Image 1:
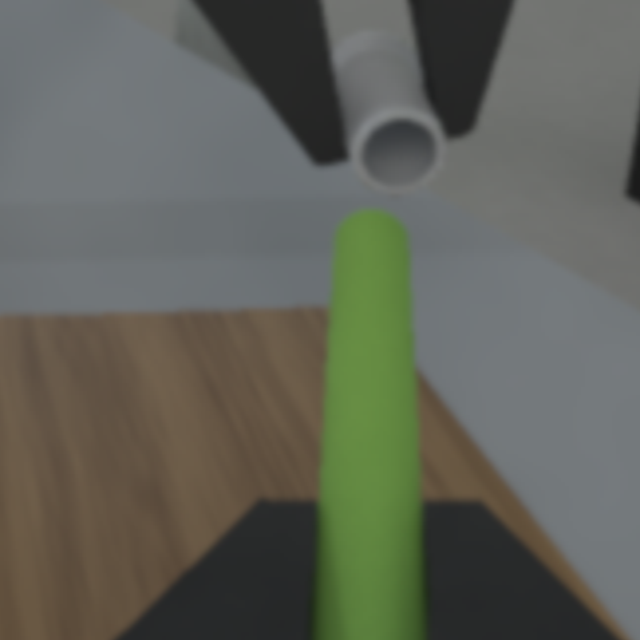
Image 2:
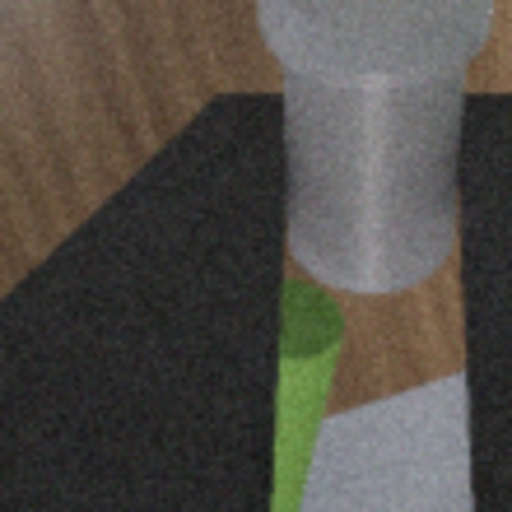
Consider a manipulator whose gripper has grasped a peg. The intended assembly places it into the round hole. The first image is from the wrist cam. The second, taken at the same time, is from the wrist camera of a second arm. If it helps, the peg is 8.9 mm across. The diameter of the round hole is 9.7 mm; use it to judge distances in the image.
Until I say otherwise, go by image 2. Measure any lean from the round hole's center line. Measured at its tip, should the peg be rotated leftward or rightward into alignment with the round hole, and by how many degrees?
Leftward, 9°
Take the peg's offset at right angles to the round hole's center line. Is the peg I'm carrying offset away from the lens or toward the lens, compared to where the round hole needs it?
It's offset away from the lens.
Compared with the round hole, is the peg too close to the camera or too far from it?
Too far
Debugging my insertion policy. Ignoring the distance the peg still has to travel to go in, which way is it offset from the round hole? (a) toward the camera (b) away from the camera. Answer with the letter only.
b
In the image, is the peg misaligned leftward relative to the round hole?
Yes
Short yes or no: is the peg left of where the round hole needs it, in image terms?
Yes
